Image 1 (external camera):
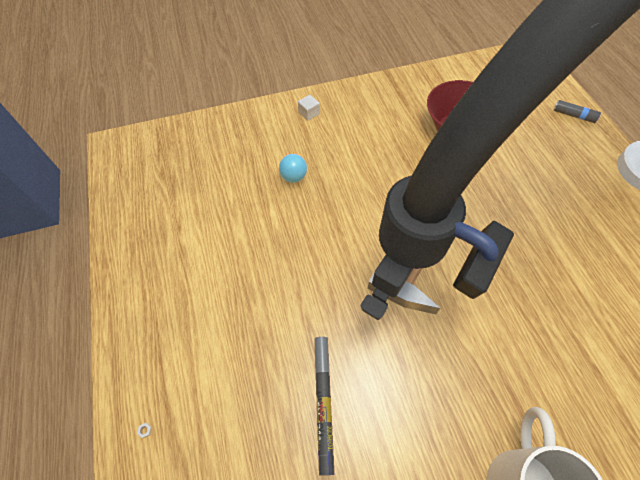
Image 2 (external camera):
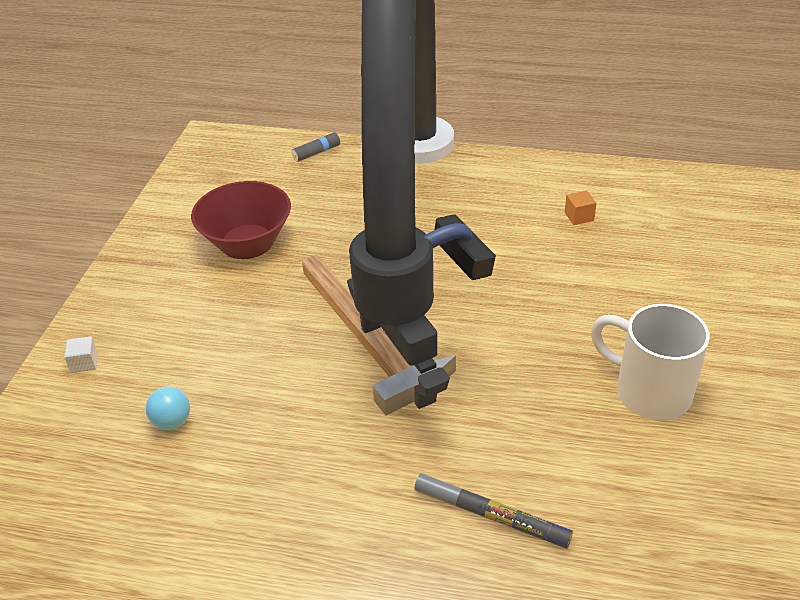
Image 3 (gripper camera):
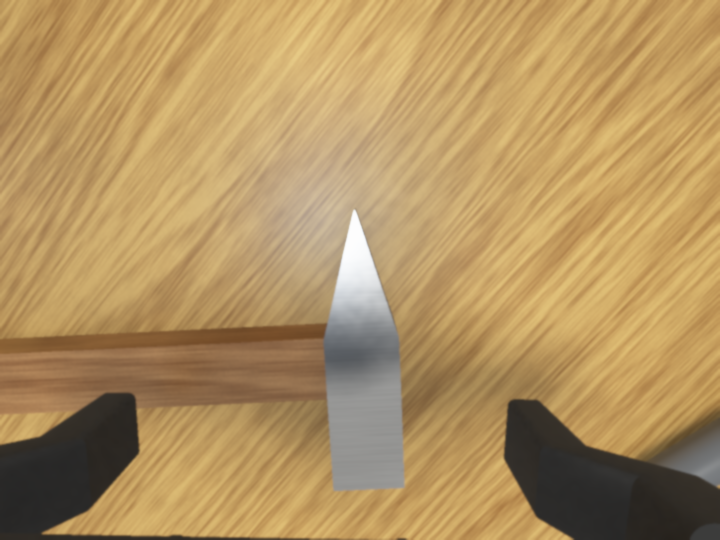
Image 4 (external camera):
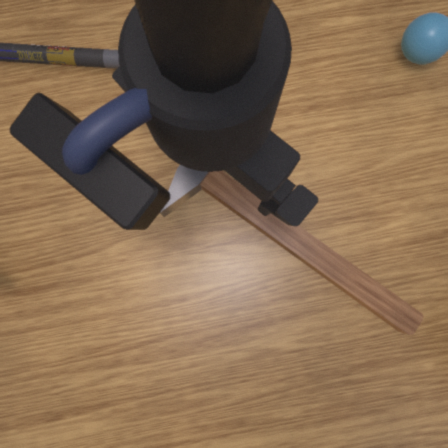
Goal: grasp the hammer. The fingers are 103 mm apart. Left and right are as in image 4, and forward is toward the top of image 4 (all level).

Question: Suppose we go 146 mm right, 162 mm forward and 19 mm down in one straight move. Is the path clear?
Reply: No
